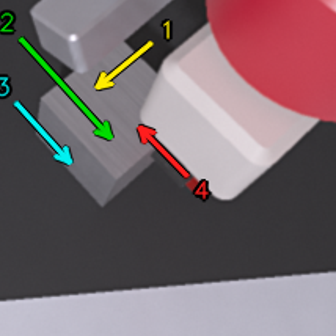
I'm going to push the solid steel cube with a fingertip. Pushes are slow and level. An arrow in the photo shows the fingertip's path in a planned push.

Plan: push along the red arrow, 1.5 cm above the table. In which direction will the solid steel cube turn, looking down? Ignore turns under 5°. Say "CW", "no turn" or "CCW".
CCW
